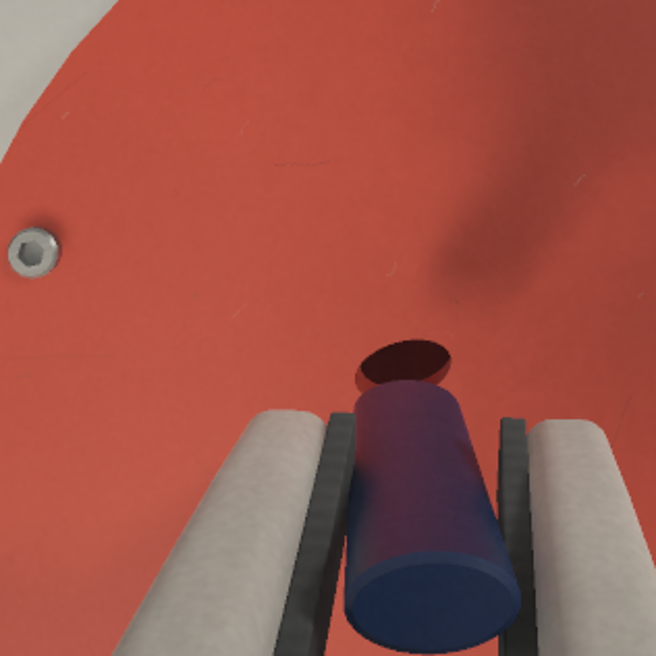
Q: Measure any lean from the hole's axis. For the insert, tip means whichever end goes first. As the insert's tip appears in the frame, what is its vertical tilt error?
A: Tip tilted down
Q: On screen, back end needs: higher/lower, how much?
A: Lower, 1.7°
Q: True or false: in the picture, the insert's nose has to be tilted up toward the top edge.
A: True
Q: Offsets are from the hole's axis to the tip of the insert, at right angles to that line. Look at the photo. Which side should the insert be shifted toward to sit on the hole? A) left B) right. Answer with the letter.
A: A
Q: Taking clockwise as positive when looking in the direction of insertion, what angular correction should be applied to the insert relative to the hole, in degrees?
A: -17.2°
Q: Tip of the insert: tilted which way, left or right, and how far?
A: 5.5° to the left
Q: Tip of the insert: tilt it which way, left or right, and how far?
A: 5.5° to the right
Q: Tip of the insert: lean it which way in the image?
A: Right
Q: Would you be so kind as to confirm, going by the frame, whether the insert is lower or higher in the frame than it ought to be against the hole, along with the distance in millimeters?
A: Lower, 1 mm
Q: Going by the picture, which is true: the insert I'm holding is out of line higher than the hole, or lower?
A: lower
